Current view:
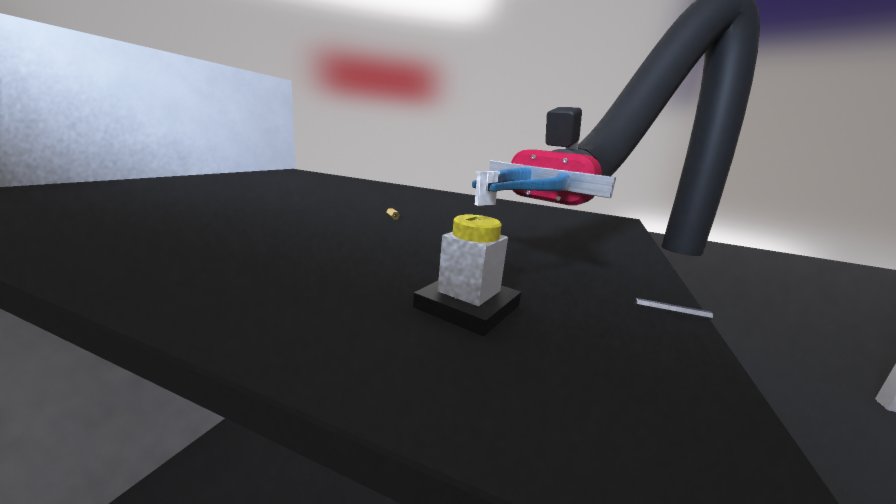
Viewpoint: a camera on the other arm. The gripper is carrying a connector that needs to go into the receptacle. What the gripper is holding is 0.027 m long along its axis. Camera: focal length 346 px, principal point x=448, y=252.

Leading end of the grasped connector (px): x=485, y=204
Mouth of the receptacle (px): x=473, y=218
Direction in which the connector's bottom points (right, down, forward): [-0.06, 0.95, 0.30]
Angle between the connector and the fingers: 89°
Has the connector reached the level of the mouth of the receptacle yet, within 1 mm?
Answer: No
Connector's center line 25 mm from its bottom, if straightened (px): x=488, y=173
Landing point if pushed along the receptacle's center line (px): x=483, y=220
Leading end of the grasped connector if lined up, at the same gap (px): x=475, y=202
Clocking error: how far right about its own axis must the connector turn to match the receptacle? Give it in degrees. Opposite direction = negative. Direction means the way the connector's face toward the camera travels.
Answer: 24
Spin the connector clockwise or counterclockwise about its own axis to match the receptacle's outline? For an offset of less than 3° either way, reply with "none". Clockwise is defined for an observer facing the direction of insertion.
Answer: Counterclockwise
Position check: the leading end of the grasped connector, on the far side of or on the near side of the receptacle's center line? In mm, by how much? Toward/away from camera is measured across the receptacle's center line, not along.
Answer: Hard to tell from this view: somewhere between 8.0 mm to the near side and 8.0 mm to the far side. A closer look or another angle would help.
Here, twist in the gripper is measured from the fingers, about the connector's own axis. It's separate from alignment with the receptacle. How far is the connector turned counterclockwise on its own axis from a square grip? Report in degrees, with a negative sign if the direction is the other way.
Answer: -18
